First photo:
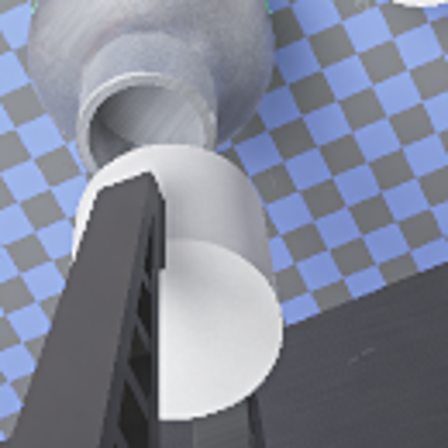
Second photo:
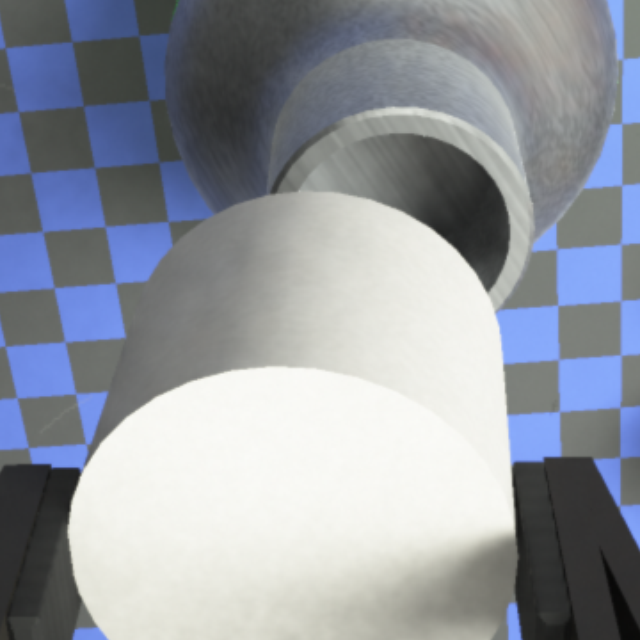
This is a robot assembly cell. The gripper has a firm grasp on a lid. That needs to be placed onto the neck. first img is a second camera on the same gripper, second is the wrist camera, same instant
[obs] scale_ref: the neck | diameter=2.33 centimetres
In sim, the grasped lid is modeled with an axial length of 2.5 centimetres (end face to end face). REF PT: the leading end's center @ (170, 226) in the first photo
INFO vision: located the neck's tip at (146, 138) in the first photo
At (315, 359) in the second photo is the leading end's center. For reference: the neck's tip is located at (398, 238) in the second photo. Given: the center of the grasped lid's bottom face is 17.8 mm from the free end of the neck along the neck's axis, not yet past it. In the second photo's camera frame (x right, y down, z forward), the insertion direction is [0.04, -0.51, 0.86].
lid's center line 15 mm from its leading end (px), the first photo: (172, 286)
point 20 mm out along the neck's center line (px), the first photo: (142, 200)
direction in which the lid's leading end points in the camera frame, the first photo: [-0.01, -0.34, 0.94]
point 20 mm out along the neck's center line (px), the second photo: (404, 354)
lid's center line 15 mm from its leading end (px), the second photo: (301, 470)
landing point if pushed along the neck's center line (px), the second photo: (319, 255)
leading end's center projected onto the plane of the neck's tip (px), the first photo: (170, 169)
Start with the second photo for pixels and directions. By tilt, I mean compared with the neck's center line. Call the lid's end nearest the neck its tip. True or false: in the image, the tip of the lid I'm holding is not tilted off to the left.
True
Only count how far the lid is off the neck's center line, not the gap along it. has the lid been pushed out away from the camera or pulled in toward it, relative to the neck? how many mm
pushed out away from the camera, 2 mm
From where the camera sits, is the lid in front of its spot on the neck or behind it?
behind
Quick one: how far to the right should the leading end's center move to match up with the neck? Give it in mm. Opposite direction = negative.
7
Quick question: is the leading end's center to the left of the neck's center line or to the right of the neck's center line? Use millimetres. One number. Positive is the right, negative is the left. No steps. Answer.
-7
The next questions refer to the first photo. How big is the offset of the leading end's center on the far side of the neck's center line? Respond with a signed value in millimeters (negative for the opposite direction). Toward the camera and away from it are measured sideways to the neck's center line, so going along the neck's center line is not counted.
6
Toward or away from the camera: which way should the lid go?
Toward the camera
